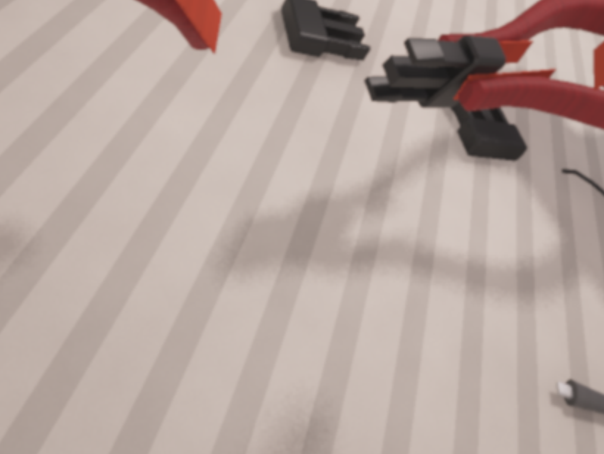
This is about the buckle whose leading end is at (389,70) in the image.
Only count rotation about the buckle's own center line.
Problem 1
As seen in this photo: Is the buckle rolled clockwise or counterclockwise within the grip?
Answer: clockwise
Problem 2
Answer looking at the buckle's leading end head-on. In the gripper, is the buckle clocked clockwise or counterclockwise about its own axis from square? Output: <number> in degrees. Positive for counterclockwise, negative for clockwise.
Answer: -12
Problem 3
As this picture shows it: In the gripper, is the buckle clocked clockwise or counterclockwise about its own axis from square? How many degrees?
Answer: 12° clockwise
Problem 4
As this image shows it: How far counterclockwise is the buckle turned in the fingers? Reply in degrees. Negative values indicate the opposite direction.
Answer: -12
